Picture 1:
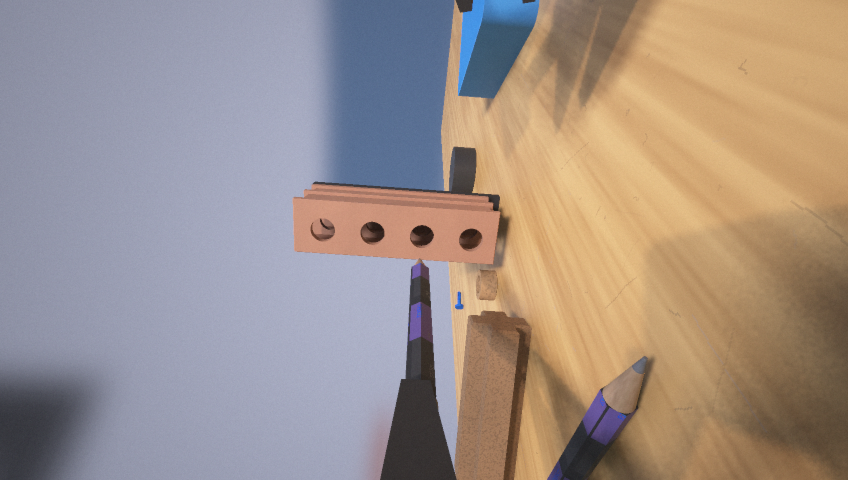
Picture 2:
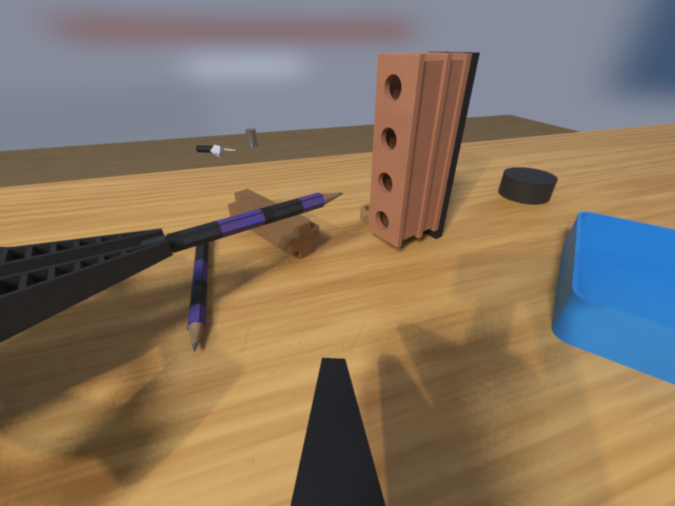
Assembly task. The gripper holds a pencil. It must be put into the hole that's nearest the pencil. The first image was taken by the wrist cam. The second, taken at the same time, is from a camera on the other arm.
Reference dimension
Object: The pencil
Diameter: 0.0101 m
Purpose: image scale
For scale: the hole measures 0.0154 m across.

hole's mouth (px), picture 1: [422, 236]
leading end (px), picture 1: [419, 259]
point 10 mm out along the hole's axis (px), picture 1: [422, 241]
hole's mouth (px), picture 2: [385, 182]
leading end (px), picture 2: [342, 193]
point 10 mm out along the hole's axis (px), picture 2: [374, 185]
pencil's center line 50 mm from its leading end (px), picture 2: [275, 212]
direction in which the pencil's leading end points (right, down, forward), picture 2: [0.81, -0.32, 0.49]
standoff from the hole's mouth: 39.2 mm
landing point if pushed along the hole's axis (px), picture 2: [385, 180]
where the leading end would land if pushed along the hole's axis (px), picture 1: [419, 236]
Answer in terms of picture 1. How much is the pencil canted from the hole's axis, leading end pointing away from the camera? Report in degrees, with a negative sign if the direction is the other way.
0
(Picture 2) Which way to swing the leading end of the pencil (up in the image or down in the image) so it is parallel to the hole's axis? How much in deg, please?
0 degrees
